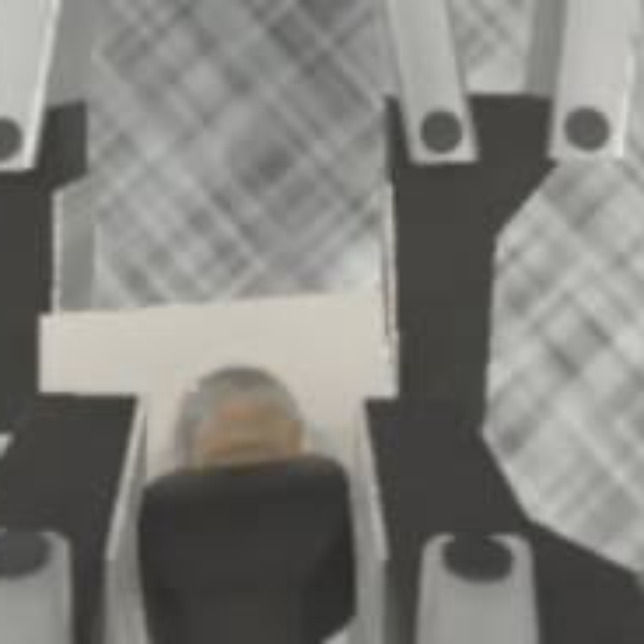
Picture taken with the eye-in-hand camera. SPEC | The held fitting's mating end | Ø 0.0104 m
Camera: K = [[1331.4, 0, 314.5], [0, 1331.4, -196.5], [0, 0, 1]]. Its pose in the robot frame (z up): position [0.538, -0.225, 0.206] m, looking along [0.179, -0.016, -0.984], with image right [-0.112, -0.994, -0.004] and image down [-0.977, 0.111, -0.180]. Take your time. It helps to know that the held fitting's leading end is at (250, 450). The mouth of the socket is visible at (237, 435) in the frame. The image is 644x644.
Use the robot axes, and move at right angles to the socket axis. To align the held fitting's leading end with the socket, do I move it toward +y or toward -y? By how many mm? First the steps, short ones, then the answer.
Move to the right ≈ -1.4 mm, along [-0.11, -0.99, 0.02]
Move toward the bottom of the picture ≈ -1.0 mm, along [-0.98, 0.11, 0.17]
y: -1.4 × -0.99 + -1.0 × 0.11 = 1.3 mm
Answer: 1.3 mm +y
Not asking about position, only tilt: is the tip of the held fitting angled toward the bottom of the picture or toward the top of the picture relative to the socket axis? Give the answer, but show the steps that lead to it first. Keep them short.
Tip at (250, 450)
20 mm back along its center line: (246, 578)
If it were straight, that would be at (232, 478)
The difference has a component of 103.3 px toward the bottom of the picture
At about 14.63 px/mm, that's 103.3 / 14.63 = 7.1 mm
Its back end leans asin(7.1 / 20) = 21° that way, so its tip points toward the top of the picture
Answer: up
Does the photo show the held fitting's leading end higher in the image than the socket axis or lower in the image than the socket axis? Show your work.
Tip at (250, 450), socket at (237, 435)
Gap along the axis ≈ 2.7 mm
Pushed straight in, it lands at (252, 447)
Its miss has a component of 11.5 px toward the bottom of the picture
Scale that way ≈ 11.79 px/mm
Offset = 11.5 / 11.79 = 1.0 mm
Answer: lower
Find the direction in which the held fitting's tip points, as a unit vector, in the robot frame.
[0.19, 0.02, -0.98]
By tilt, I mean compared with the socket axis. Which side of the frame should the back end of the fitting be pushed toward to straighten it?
Left
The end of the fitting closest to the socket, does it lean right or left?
It leans left.
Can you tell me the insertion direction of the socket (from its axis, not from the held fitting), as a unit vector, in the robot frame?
[-0.17, 0.00, -0.98]
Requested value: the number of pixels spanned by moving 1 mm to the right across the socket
10.6
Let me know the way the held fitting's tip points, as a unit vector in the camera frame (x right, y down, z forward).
[-0.03, -0.01, 1.00]
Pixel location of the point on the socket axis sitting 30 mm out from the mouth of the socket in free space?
(204, 475)
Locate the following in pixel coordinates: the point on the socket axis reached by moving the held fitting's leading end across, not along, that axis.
(234, 438)
